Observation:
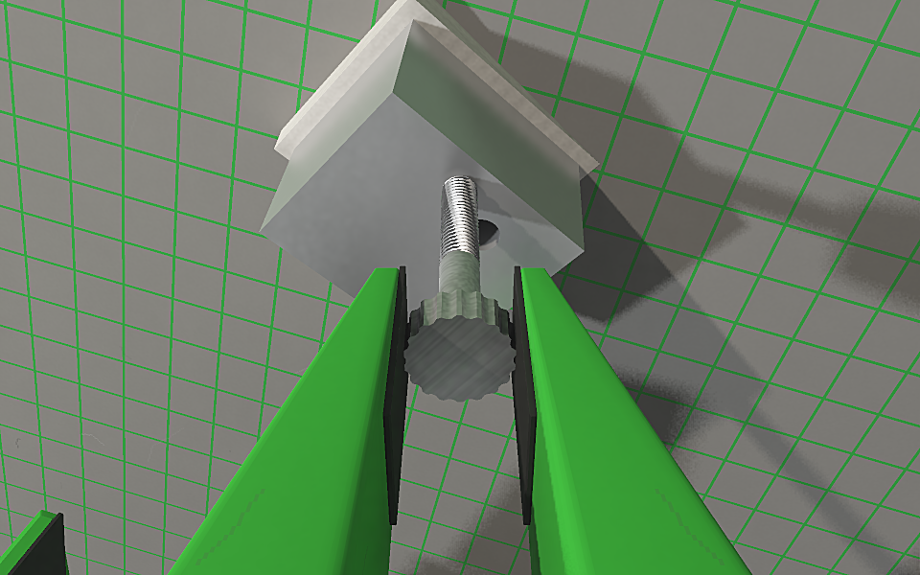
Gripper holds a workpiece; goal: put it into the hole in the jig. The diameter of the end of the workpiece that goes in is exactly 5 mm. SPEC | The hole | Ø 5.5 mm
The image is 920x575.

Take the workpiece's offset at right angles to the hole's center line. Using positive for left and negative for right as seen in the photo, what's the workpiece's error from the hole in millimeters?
+3.7 mm
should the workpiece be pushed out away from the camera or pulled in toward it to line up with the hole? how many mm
pushed out away from the camera, 7.3 mm
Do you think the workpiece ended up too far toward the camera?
Yes
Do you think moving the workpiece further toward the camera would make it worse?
Yes
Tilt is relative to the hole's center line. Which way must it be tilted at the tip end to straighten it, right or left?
right
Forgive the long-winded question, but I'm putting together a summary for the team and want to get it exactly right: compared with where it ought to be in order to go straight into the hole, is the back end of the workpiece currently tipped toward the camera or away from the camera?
Toward
